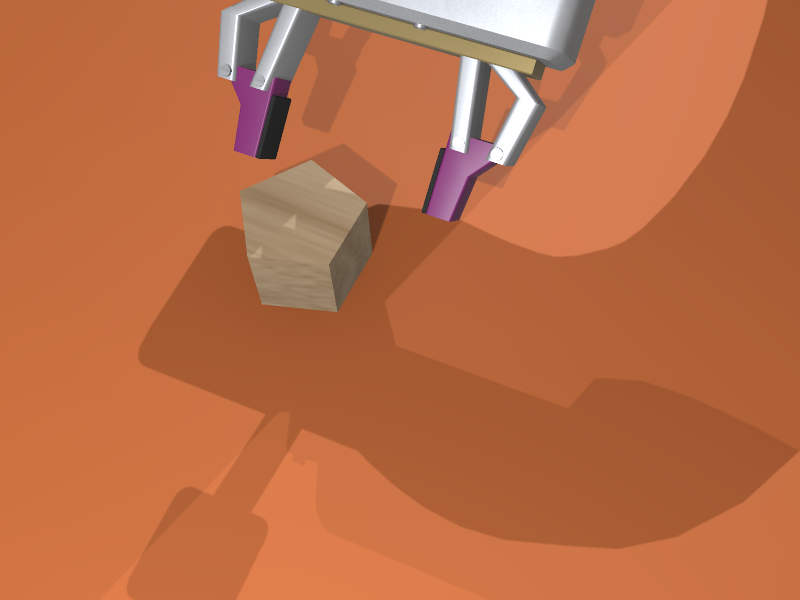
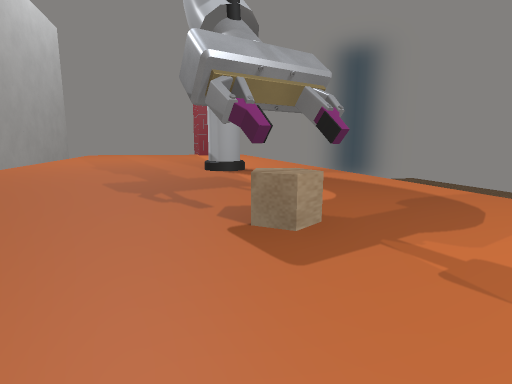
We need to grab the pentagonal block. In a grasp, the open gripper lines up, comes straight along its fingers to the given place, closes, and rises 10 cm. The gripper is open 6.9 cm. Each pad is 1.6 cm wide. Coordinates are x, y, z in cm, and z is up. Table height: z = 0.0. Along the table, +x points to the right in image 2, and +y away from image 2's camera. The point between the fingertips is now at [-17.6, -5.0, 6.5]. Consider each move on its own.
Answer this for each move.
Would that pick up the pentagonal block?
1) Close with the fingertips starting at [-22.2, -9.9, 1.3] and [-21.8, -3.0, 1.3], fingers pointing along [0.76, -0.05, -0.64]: No
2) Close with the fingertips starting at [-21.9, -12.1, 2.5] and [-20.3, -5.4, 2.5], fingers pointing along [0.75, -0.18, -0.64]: No
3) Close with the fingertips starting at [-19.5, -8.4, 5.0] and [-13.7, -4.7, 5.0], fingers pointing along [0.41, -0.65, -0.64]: No
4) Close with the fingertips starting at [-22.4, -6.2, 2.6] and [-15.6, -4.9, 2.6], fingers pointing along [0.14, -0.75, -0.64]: Yes
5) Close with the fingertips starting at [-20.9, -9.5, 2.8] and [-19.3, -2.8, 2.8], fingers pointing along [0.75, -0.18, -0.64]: Yes
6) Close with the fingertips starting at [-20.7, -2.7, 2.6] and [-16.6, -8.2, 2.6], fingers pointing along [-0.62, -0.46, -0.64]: Yes
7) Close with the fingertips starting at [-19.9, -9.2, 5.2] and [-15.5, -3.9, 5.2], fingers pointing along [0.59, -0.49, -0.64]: No
